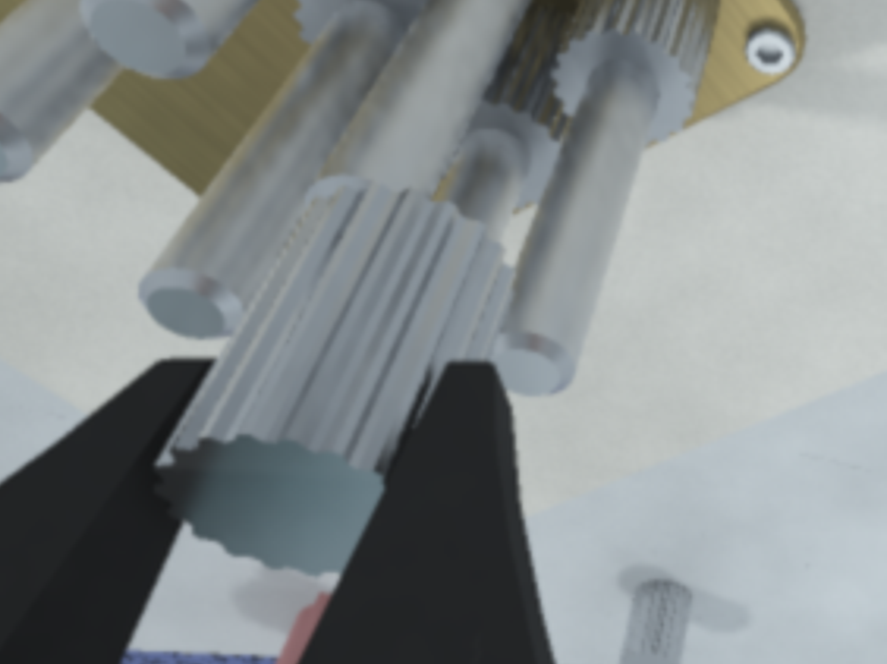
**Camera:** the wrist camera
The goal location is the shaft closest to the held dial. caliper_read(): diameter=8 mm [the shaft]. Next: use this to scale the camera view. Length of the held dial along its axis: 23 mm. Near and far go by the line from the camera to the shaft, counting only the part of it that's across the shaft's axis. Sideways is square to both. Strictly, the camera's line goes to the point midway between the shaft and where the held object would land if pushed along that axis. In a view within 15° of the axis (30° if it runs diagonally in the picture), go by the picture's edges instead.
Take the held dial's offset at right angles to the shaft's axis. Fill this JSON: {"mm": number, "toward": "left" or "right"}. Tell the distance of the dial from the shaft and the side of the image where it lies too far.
{"mm": 4.5, "toward": "right"}
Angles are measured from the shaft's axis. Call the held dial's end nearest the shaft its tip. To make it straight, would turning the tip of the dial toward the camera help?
No
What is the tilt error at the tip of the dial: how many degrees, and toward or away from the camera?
4° toward the camera
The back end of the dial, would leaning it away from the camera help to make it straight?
No
